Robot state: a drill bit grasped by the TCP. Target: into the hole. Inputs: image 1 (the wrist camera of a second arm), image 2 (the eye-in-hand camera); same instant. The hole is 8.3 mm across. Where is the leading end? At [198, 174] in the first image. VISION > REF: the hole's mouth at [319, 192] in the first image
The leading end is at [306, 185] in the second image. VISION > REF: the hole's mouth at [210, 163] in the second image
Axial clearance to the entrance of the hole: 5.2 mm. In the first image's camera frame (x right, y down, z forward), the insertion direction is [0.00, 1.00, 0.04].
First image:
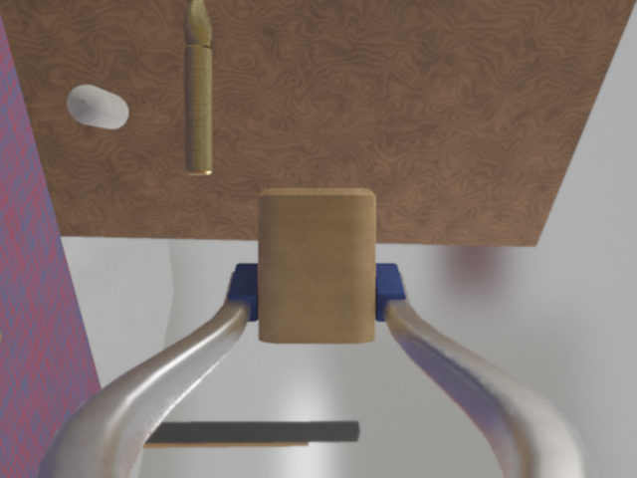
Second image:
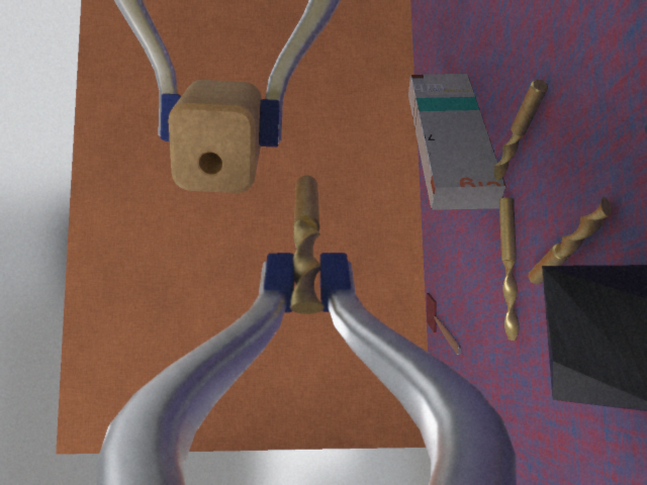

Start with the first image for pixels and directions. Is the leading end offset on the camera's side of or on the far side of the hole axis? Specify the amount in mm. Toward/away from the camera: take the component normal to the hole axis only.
far side, 7.5 mm
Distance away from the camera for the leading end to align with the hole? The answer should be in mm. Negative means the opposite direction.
-7.5
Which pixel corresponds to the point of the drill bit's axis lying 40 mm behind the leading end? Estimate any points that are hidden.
[197, 30]
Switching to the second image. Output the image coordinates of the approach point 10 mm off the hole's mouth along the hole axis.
[206, 174]
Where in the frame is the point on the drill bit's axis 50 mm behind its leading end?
[307, 251]
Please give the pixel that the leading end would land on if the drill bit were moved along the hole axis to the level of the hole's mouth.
[306, 179]
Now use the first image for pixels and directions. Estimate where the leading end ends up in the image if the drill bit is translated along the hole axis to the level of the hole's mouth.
[198, 192]
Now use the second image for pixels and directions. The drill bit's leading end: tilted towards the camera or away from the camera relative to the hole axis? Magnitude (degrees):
0°
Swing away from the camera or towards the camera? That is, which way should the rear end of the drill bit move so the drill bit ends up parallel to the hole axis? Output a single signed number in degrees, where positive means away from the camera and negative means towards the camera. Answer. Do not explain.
0
